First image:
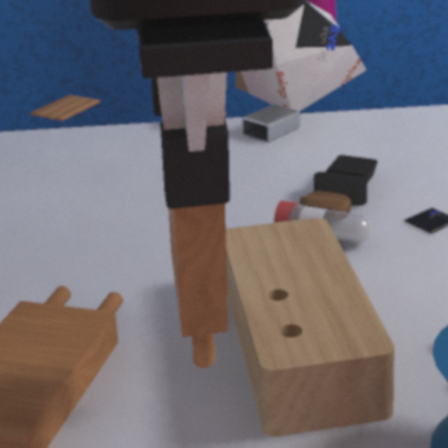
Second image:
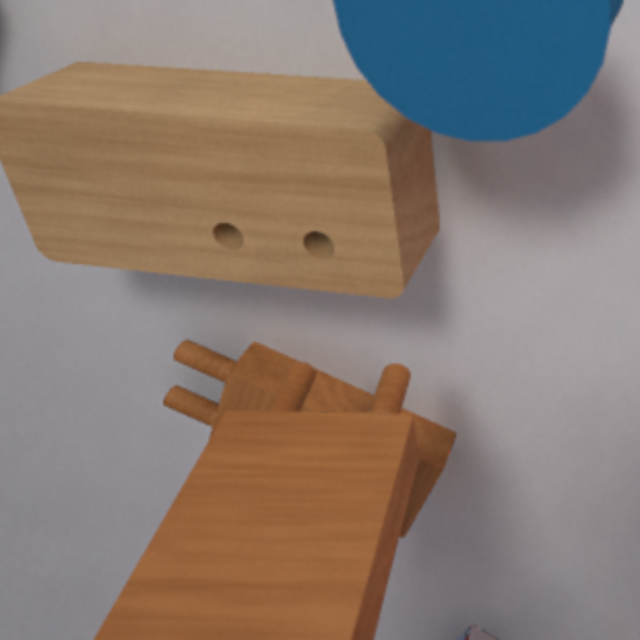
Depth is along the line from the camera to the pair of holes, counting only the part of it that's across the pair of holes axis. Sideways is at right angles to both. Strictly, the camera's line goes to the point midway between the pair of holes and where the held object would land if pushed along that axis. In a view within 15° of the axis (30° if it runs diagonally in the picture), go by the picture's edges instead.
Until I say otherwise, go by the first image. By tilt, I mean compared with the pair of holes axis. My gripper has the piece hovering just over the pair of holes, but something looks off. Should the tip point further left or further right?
Further right.

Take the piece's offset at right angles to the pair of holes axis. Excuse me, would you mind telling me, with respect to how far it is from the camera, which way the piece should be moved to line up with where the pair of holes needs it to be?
Farther from the camera

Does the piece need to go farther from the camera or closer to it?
Farther from the camera, by 18.5 mm.

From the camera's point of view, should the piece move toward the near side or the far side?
Toward the far side.

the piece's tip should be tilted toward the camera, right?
yes

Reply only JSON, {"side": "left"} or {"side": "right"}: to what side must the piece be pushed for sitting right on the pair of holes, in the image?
{"side": "right"}

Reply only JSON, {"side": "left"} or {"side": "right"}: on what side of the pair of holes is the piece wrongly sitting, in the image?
{"side": "left"}

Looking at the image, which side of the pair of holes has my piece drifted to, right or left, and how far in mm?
Left, 24.6 mm
